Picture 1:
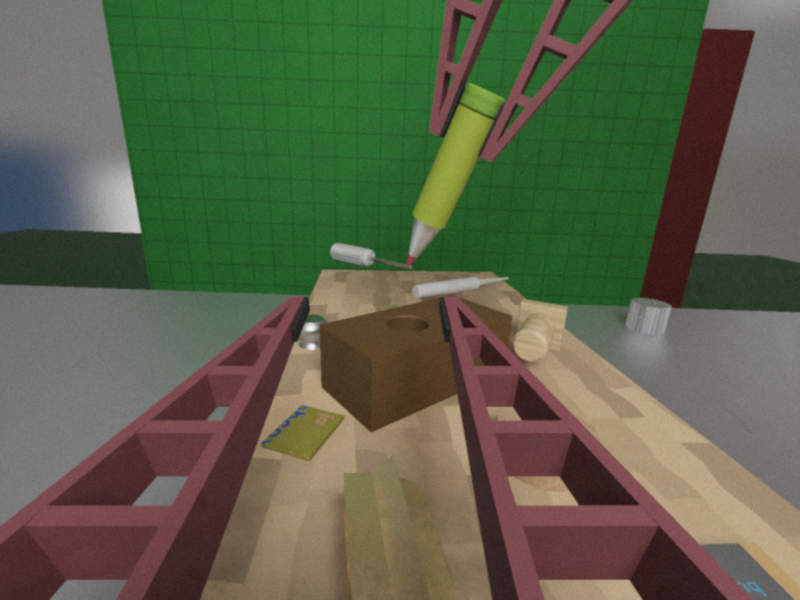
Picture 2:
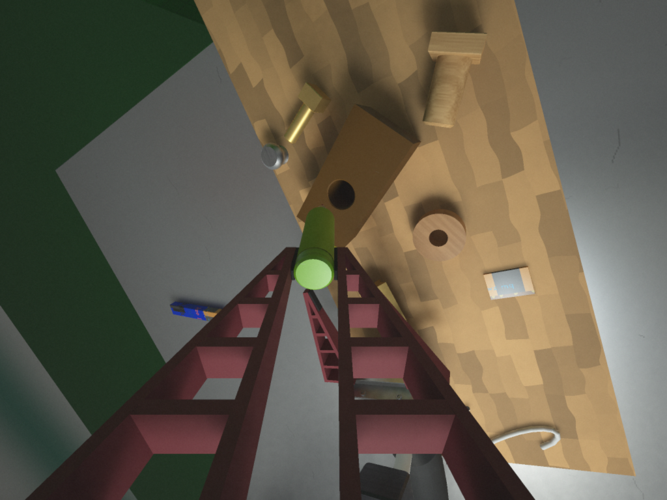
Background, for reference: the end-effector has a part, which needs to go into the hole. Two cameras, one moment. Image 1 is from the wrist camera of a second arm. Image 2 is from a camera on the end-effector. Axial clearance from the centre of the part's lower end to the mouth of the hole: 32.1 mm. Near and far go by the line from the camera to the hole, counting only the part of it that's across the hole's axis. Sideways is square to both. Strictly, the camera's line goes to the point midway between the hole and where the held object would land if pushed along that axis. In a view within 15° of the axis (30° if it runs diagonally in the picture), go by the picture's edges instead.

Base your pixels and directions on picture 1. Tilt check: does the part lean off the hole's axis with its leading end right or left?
left
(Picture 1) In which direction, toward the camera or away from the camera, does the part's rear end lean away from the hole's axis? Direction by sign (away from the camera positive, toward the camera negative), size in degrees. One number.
-13
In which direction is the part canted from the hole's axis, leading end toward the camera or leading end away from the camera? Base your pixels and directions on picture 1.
away
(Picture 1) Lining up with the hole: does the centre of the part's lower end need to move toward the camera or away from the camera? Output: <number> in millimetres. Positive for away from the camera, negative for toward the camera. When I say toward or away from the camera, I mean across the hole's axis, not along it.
0.6
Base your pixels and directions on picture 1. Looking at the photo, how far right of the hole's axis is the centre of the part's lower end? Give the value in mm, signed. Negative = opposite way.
-0.9
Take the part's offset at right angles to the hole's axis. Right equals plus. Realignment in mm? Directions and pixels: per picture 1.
0.9 mm
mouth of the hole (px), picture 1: [407, 322]
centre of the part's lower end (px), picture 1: [408, 265]
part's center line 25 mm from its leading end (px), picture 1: [427, 222]
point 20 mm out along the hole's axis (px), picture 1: [409, 287]
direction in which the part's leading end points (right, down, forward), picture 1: [-0.37, 0.79, 0.50]
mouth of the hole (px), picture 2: [340, 194]
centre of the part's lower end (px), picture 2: [322, 205]
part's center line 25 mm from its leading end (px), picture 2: [320, 219]
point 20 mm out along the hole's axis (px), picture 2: [330, 200]
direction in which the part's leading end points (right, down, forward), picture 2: [0.00, -0.48, 0.88]
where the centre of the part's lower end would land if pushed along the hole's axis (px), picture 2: [339, 195]
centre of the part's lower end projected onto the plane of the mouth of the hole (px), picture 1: [405, 323]
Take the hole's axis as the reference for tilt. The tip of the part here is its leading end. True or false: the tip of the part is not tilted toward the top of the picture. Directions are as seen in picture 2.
False
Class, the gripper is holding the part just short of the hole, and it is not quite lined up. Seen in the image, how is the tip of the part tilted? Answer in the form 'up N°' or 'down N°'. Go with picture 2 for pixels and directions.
up 16°
